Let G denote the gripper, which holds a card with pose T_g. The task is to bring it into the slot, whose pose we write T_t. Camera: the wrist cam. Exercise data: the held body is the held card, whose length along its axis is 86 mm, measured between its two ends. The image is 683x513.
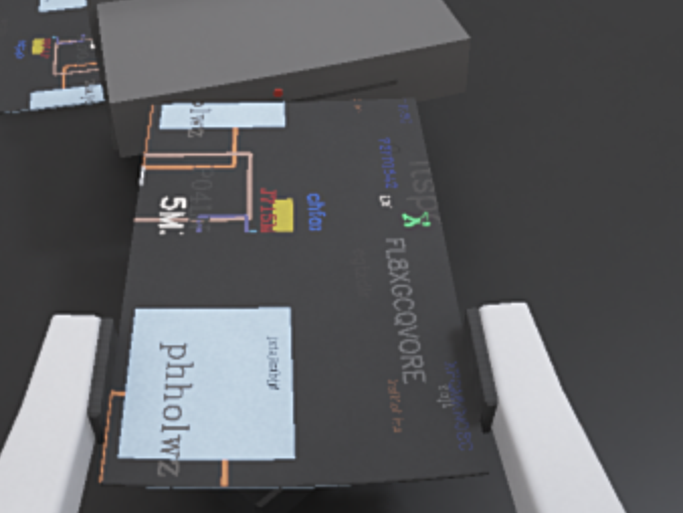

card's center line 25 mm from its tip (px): [286, 188]
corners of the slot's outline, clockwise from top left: [158, 123], [393, 80], [393, 85], [159, 128]
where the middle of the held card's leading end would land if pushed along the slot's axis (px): [274, 80]
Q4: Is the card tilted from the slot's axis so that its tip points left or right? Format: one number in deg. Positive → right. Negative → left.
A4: 13
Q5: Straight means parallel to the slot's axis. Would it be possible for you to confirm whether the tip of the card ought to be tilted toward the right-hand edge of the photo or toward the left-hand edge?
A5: It ought to be tilted toward the left-hand edge.
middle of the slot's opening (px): [278, 105]
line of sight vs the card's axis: 39 degrees
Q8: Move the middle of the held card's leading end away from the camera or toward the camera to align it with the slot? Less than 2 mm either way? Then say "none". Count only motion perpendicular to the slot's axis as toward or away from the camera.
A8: away
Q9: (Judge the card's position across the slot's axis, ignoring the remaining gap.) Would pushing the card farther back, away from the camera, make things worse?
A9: No
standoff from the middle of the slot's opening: 0.0083 m
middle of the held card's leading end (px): [283, 103]
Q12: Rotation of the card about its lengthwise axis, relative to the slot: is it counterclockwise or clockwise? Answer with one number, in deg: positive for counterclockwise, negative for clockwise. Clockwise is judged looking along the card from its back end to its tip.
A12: -1
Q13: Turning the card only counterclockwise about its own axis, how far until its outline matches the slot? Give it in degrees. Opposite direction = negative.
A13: 1
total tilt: 13 degrees
